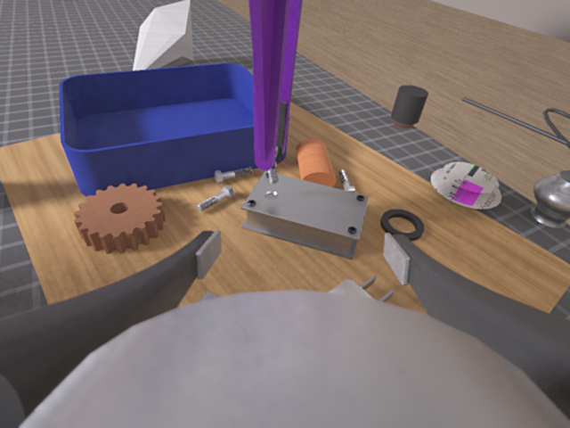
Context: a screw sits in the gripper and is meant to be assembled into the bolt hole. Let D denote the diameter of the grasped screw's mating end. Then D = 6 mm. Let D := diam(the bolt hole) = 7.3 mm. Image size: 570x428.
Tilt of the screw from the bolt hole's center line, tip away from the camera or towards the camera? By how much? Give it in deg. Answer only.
away, 13°

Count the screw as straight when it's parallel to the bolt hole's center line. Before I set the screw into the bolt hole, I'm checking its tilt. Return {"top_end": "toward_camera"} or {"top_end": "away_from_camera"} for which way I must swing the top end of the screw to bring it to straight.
{"top_end": "away_from_camera"}

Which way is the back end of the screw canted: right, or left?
It's canted left.

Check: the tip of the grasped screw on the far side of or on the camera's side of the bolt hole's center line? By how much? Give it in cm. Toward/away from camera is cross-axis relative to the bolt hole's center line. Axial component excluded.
camera's side, 0.02 cm
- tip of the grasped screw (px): x=274, y=181
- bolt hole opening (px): x=271, y=195
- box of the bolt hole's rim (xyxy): [266, 192, 276, 198]
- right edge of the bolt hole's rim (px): x=276, y=195
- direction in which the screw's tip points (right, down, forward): [0.08, 0.59, 0.81]

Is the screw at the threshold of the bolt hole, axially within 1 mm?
no
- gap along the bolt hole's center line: 1.23 cm
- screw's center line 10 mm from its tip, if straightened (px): x=275, y=168
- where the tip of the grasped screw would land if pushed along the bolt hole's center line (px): x=273, y=195
